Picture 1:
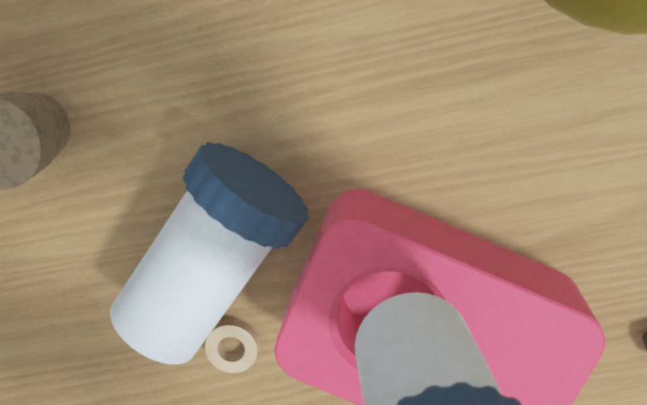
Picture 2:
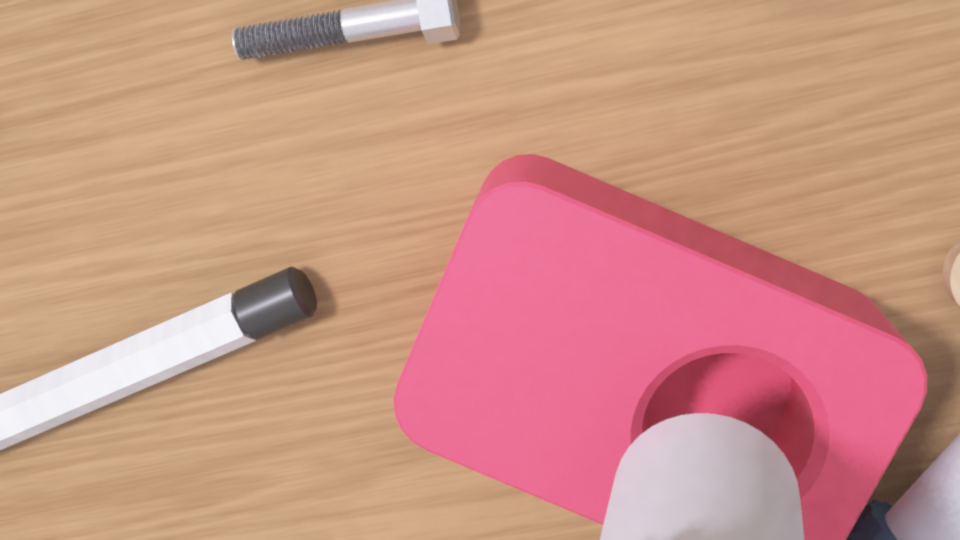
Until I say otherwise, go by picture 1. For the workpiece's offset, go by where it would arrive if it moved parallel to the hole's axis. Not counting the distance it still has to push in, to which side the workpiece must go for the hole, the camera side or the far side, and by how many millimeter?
To the far side, 3 mm.

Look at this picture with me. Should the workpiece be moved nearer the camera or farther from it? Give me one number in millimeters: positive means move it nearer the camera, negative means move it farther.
-3 mm

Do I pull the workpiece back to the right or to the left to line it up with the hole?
left

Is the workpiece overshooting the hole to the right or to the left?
right

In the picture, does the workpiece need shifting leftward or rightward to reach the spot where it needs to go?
It needs shifting leftward.

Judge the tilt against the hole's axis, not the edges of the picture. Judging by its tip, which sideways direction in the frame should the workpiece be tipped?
Right

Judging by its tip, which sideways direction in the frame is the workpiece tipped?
Left

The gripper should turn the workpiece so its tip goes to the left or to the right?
So the tip goes to the right.
